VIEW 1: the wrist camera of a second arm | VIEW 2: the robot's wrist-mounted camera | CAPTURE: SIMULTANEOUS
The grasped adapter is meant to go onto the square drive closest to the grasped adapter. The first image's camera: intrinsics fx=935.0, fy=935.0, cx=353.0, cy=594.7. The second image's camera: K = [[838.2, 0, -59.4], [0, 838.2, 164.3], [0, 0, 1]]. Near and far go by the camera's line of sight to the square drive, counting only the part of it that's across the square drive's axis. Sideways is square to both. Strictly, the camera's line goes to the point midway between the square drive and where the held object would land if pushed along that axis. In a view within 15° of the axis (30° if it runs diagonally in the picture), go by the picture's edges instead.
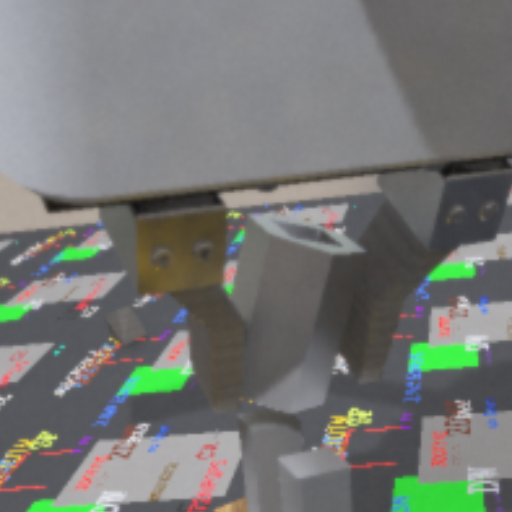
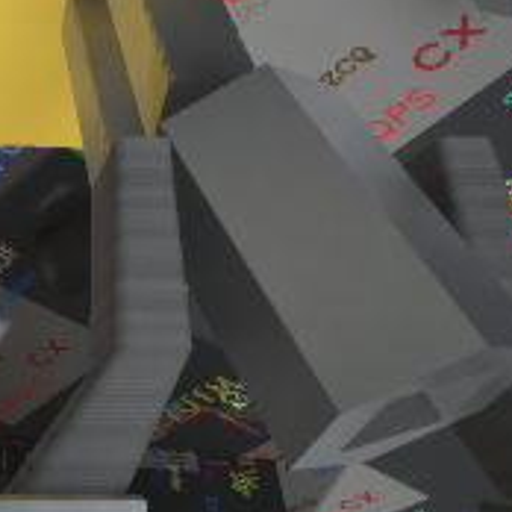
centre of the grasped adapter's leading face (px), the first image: (268, 389)
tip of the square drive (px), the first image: (268, 418)
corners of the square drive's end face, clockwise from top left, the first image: (236, 414), (284, 405), (302, 421), (252, 431)
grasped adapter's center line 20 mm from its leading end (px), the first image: (288, 309)
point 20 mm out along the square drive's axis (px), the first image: (261, 337)
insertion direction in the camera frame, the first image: [0.04, 0.85, 0.53]
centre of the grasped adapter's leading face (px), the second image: (231, 140)
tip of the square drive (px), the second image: (205, 120)
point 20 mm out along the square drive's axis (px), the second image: (246, 227)
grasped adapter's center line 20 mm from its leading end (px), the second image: (319, 268)
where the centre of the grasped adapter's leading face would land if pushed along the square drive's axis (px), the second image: (219, 109)
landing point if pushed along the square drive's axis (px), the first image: (271, 414)
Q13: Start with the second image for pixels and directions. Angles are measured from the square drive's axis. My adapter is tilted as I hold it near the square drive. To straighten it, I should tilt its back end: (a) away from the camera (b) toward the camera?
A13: b
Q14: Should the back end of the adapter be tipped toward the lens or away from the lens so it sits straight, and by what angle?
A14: Toward the lens, 15°
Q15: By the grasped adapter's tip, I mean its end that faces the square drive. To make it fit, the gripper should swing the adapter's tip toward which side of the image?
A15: Right
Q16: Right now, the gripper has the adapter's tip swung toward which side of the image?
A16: Left
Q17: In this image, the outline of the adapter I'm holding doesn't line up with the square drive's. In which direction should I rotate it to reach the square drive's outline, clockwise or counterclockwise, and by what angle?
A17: Clockwise, 3°.
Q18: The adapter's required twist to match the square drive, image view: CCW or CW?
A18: CW
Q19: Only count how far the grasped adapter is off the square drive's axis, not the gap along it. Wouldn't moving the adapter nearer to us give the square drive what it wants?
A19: No
